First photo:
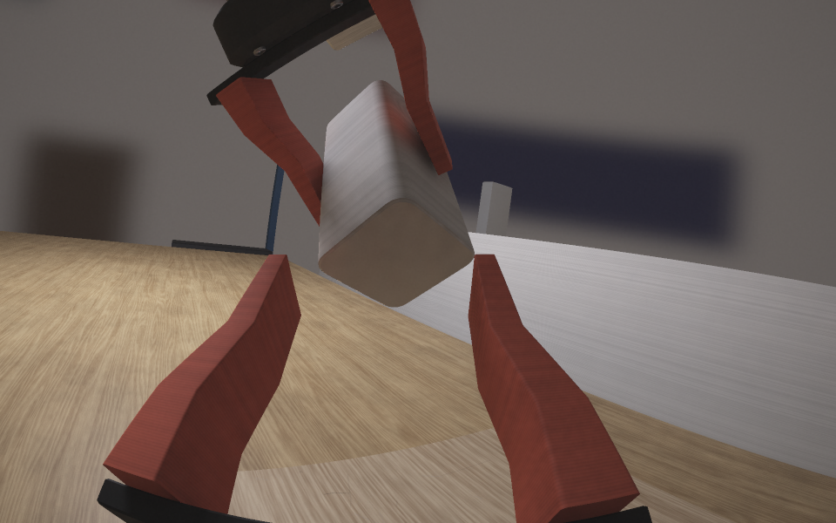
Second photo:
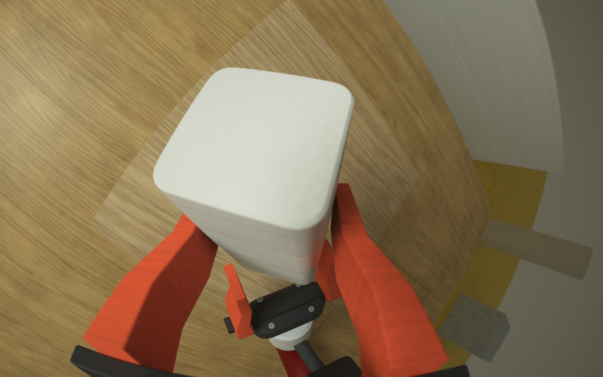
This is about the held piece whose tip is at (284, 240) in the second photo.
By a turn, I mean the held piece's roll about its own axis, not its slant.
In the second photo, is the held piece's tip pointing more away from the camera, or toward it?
Away

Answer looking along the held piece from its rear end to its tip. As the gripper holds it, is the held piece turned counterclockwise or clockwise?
Clockwise
